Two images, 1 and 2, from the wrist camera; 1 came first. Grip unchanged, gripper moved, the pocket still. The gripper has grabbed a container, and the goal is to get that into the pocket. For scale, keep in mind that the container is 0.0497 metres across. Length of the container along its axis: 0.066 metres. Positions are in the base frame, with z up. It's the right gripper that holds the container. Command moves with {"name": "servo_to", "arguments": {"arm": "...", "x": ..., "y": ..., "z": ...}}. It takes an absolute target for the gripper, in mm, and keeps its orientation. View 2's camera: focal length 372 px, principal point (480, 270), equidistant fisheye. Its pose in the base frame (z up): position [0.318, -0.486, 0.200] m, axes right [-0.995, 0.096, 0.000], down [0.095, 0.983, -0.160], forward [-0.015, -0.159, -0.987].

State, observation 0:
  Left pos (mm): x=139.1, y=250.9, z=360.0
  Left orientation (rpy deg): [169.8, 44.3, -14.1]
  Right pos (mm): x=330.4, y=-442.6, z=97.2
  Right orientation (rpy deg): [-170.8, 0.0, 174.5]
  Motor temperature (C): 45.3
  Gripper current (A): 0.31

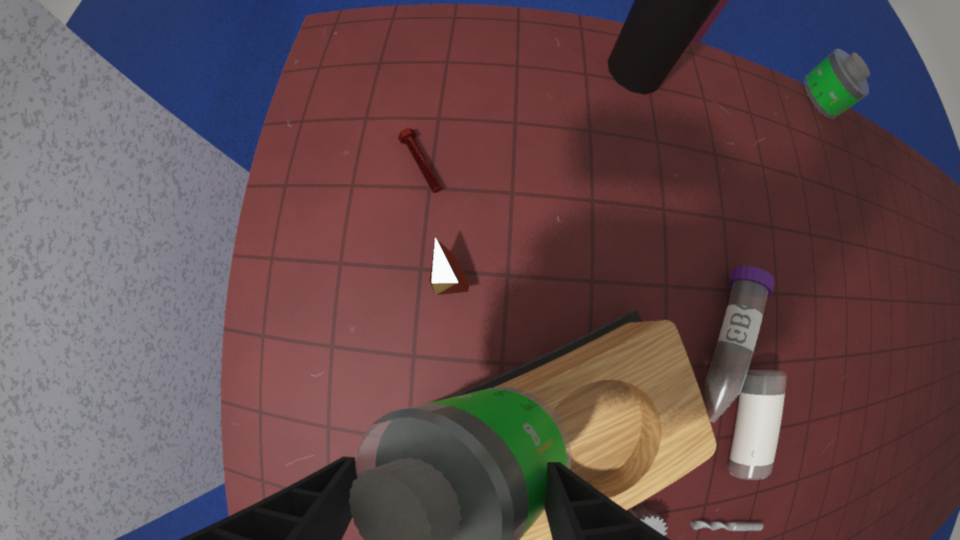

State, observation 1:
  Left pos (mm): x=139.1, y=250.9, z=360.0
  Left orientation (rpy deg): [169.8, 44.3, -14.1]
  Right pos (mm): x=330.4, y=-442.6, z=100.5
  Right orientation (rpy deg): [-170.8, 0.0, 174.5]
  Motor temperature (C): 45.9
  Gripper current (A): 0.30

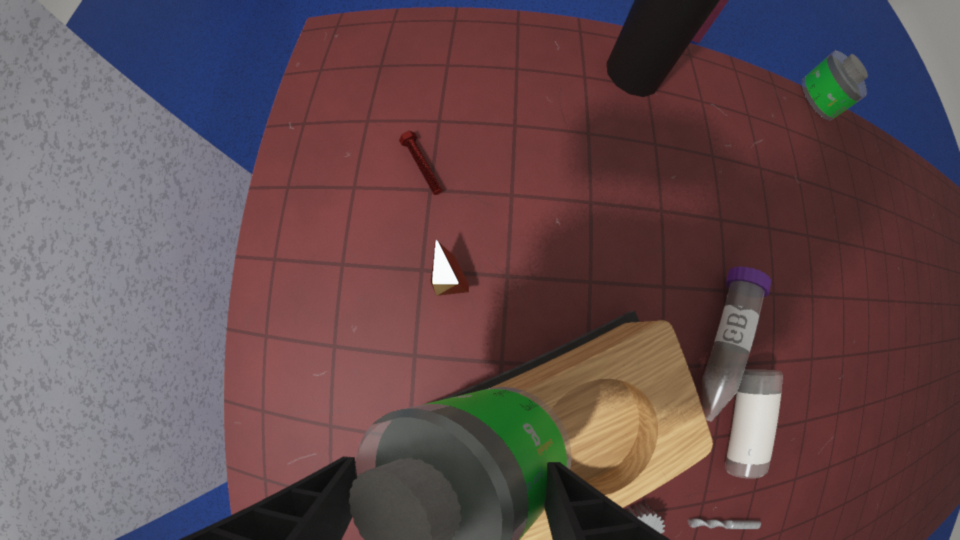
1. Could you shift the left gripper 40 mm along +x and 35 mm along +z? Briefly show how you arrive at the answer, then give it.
Now at x=139.1, y=250.9, z=360.0
Move by x=40.0, y=0.0, z=35.0
x: 139.1 + 40.0 = 179.1
y: 250.9 + 0.0 = 250.9
z: 360.0 + 35.0 = 395.0
So: {"name": "servo_to", "arguments": {"arm": "left", "x": 179.1, "y": 250.9, "z": 395.0}}
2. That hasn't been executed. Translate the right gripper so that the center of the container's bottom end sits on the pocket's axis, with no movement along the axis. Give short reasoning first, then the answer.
Now at x=330.4, y=-442.6, z=100.5
Move by x=-40.5, y=6.7, z=0.0
x: 330.4 - 40.5 = 289.9
y: -442.6 + 6.7 = -435.9
z: 100.5 + 0.0 = 100.5
So: {"name": "servo_to", "arguments": {"arm": "right", "x": 289.9, "y": -435.9, "z": 100.5}}
